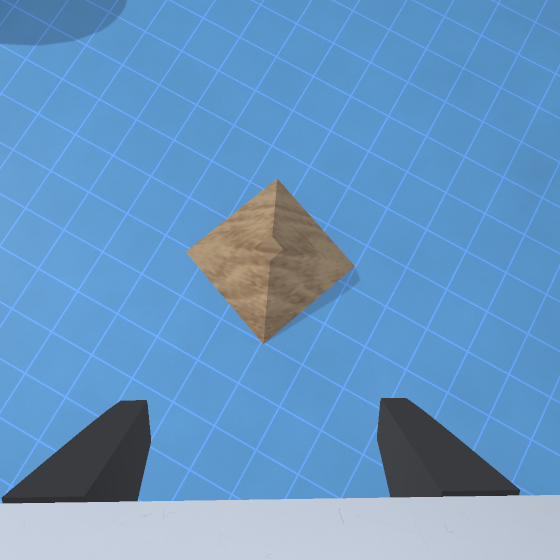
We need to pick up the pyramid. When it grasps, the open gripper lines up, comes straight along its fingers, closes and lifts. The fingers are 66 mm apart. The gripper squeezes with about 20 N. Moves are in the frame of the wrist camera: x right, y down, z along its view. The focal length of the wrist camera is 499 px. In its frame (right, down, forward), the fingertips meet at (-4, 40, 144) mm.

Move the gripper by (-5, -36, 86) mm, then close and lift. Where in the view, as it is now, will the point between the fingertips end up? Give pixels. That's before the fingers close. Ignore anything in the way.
(258, 289)

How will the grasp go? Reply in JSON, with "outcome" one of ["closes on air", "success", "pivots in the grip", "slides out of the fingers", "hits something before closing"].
{"outcome": "slides out of the fingers"}

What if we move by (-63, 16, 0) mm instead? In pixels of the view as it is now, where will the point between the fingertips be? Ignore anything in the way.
(44, 473)

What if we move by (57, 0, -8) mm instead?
(473, 427)
